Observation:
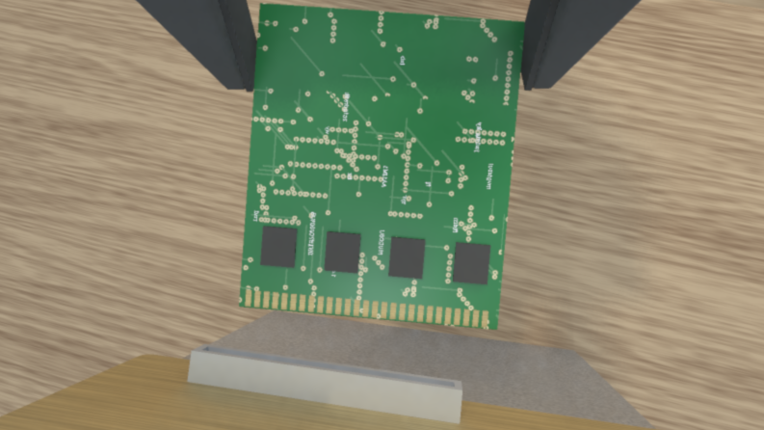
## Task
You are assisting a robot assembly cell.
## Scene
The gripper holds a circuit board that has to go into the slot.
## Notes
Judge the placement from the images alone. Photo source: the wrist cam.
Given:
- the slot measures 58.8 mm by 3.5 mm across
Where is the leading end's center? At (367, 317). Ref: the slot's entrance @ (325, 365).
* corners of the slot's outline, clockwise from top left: (201, 349), (207, 346), (454, 382), (454, 386)
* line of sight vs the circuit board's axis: 72.2°
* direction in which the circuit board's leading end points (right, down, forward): [-0.08, 1.00, 0.04]
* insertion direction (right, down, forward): [-0.10, 0.99, -0.08]
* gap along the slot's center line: 12.9 mm
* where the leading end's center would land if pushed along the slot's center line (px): (360, 377)
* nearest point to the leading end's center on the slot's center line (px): (331, 308)

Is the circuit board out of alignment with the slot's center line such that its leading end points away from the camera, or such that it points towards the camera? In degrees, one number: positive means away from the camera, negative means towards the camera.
7.2

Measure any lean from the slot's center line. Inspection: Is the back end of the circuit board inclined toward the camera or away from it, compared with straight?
The back end is inclined 7.2° toward the camera.

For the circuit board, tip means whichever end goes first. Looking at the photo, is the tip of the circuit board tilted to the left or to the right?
To the right.

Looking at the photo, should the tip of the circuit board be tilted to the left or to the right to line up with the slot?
To the left.

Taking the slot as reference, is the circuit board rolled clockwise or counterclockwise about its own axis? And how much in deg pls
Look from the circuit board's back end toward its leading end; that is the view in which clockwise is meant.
5.7° counterclockwise

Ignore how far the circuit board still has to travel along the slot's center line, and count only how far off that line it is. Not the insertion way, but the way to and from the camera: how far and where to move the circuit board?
6.0 mm farther from the camera

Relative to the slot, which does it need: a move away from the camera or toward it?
away
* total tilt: 7.4°
